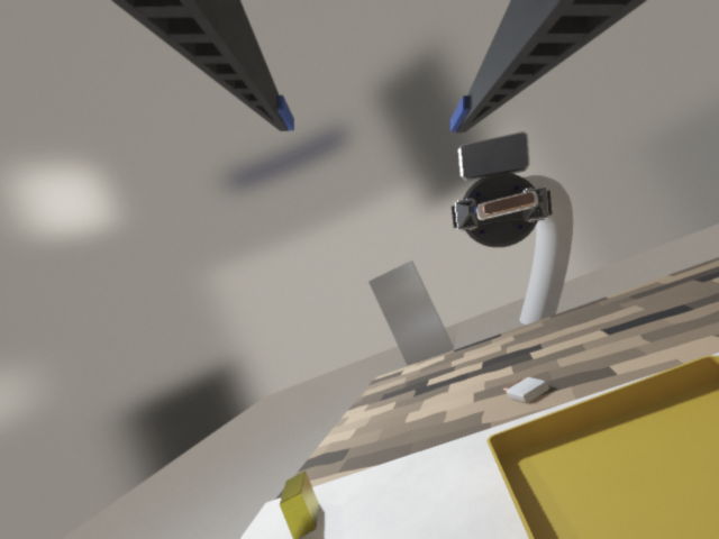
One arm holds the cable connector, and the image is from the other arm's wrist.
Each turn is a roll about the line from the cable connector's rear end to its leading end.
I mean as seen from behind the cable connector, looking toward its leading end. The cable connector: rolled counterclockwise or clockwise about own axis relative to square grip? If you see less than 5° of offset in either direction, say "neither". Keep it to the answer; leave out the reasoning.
Clockwise

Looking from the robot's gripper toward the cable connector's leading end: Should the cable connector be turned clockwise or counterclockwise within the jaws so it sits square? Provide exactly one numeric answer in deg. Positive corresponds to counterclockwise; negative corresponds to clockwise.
6

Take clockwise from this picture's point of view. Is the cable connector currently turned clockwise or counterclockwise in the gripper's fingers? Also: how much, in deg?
Counterclockwise, 6°

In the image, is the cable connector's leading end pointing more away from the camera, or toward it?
Toward
